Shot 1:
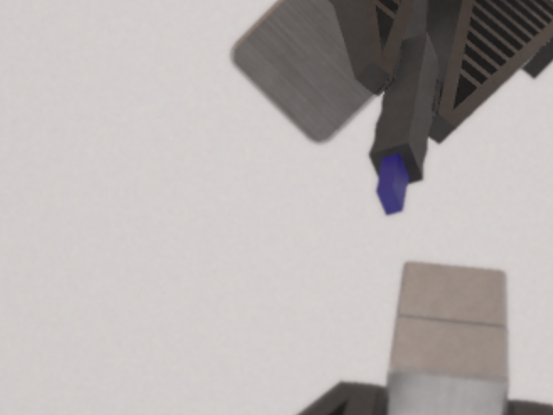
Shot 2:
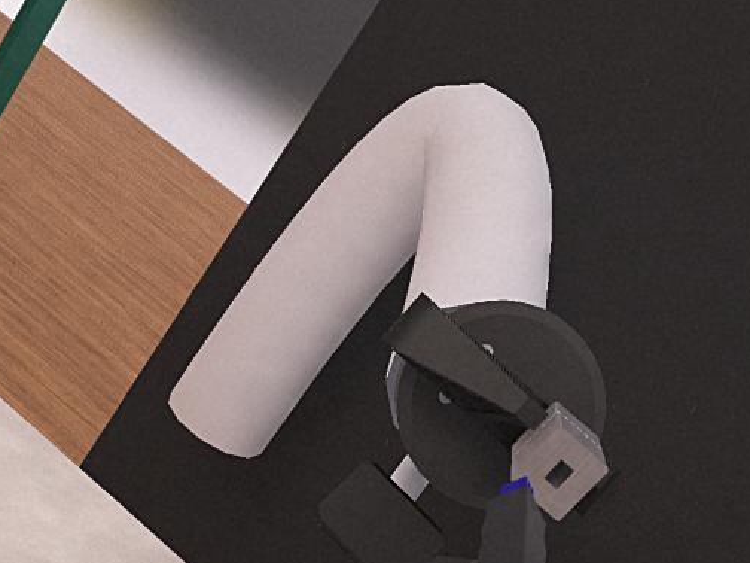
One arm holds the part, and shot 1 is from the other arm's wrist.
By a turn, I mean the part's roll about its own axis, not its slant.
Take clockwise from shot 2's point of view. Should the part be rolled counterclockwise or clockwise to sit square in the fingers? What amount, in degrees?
Clockwise, 30°
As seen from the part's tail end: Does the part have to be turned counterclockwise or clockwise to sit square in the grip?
Clockwise
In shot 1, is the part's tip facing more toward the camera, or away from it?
Toward
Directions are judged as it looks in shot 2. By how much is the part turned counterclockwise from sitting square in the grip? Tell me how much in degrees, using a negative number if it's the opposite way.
30
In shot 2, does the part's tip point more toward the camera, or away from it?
Away
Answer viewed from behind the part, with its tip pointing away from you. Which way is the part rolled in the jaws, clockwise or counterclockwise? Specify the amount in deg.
Counterclockwise, 30°
